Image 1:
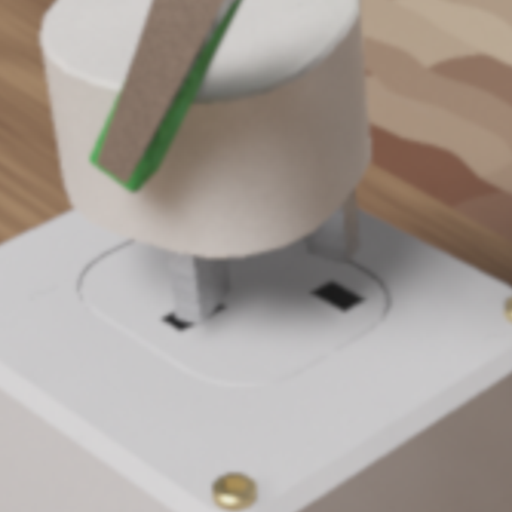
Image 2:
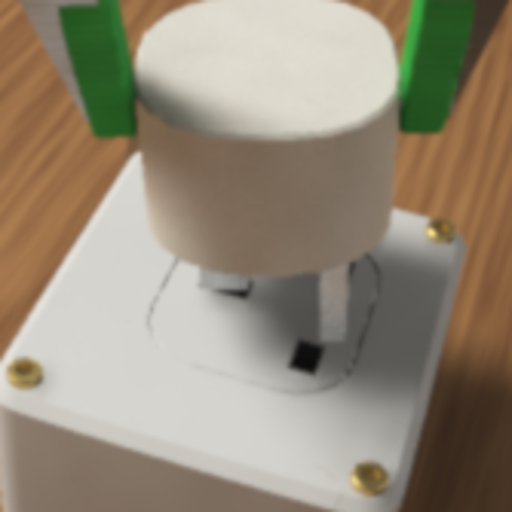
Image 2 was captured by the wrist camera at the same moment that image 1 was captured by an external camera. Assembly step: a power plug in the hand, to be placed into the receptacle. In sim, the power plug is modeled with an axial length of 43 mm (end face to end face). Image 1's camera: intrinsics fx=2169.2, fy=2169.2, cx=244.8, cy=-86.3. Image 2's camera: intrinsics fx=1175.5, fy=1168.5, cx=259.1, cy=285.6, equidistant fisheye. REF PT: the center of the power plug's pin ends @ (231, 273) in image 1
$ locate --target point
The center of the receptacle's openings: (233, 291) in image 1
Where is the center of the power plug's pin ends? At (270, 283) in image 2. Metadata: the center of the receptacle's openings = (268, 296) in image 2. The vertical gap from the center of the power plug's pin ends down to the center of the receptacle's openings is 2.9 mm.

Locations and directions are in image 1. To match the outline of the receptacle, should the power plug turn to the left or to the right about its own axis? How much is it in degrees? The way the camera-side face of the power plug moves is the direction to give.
17° left
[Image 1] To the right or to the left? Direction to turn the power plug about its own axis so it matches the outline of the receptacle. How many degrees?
17° left
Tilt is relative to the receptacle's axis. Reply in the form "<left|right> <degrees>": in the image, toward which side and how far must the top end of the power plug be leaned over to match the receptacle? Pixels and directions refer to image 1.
right 5
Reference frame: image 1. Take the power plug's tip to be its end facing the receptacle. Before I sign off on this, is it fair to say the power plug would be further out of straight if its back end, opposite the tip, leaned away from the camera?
No
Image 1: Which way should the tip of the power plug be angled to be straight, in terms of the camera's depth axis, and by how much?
Toward the camera, 6°
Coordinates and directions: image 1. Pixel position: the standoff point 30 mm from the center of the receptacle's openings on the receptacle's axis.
(230, 101)
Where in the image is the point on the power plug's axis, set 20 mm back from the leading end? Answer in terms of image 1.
(217, 156)
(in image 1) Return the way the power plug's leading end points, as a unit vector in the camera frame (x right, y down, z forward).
[0.09, 0.86, 0.50]
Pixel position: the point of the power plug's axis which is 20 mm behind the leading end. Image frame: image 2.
(269, 187)
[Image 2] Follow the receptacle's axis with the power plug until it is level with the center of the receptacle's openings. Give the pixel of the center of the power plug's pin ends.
(268, 295)
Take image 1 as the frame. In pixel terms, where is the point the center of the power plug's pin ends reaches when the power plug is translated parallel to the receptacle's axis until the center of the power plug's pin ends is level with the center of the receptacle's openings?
(231, 290)
